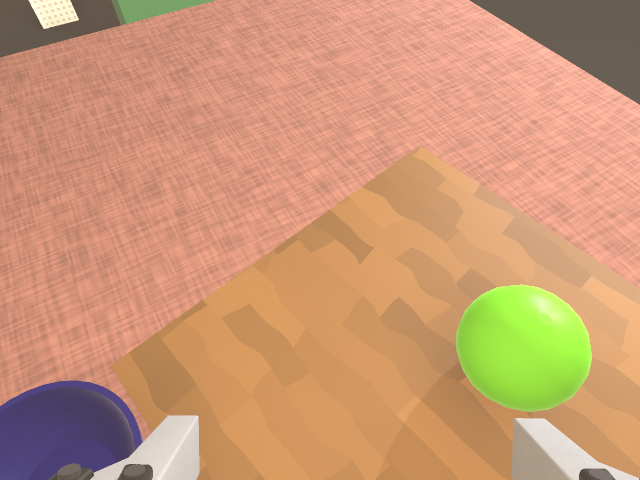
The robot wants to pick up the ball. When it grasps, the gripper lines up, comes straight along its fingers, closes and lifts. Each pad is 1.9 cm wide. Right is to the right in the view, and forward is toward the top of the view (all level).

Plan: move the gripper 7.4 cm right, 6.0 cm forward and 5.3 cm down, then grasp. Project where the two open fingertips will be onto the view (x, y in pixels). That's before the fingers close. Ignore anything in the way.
(395, 332) and (593, 334)

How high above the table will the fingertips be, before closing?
3.2 cm

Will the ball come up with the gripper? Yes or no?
Yes
